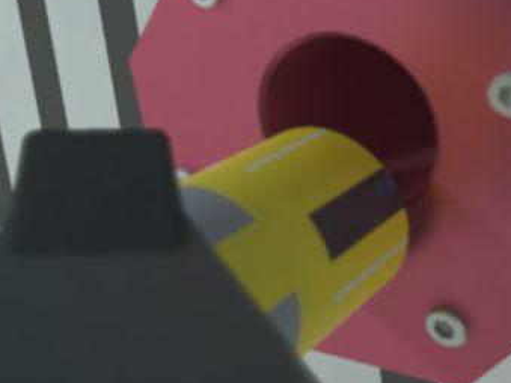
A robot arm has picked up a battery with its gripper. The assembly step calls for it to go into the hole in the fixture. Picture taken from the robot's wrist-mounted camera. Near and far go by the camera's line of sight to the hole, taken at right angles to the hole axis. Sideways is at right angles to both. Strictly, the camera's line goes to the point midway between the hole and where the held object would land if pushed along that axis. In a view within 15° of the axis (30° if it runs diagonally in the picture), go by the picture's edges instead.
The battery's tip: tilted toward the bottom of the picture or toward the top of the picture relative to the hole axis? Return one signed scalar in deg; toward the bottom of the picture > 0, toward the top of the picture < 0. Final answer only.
3
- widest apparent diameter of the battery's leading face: 183 px
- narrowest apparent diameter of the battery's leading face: 142 px

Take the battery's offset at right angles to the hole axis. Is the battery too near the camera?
No

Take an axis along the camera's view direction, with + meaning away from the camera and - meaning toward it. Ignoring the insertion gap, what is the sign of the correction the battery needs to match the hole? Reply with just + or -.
-
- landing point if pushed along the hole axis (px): (338, 198)
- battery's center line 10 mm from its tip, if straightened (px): (279, 246)

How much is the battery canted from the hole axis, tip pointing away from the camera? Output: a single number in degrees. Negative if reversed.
5
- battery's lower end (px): (323, 210)
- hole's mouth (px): (341, 126)
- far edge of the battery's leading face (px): (268, 248)
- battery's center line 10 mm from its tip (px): (280, 238)
